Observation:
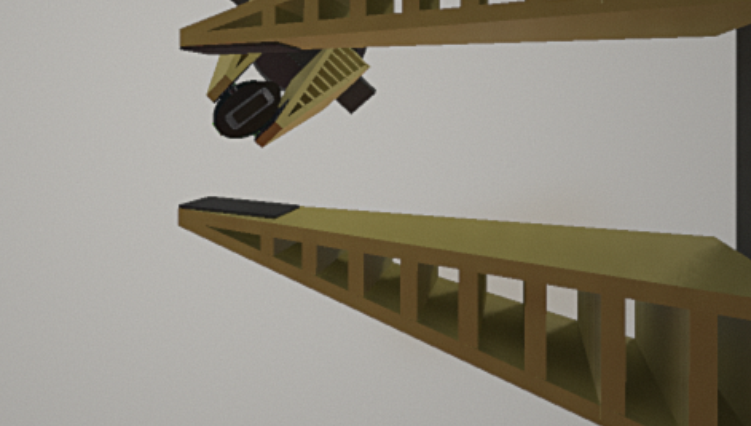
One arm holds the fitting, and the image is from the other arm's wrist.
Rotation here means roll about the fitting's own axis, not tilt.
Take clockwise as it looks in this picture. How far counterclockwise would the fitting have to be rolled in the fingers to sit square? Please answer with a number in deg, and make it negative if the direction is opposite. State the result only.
10

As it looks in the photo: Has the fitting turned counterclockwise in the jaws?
No

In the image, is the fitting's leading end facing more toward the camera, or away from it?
Toward
